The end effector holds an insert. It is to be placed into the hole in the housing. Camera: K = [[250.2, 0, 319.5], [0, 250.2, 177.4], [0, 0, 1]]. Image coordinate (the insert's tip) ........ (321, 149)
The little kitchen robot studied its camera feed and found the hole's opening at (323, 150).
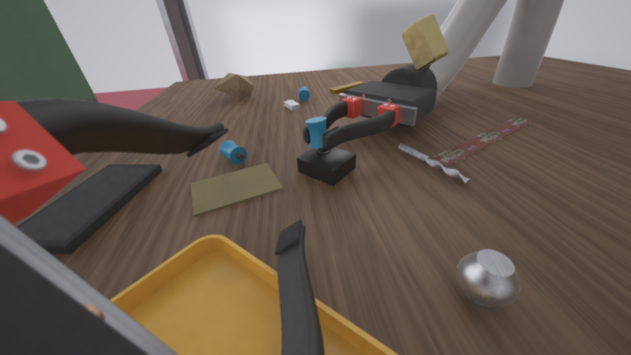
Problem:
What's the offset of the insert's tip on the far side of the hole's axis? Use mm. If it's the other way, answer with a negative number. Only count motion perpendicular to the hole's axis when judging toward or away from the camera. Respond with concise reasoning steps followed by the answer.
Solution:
Leading end at (321, 149), hole at (323, 150)
Gap along the axis ≈ 3.3 mm
Pushed straight in, it lands at (321, 152)
Its miss has a component of 2.6 px closer to the camera
Scale that way ≈ 0.48 px/mm
Offset = 2.6 / 0.48 = 5.4 mm
Answer: -5.4

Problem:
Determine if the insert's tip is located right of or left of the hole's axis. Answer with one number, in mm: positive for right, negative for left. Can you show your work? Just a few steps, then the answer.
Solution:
Leading end at (321, 149), hole at (323, 150)
Gap along the axis ≈ 3.3 mm
Pushed straight in, it lands at (321, 152)
Its miss has a component of 2.0 px left
Scale that way ≈ 1.02 px/mm
Offset = 2.0 / 1.02 = 2.0 mm
Answer: -2.0
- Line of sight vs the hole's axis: 62°
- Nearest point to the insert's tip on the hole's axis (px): (323, 147)
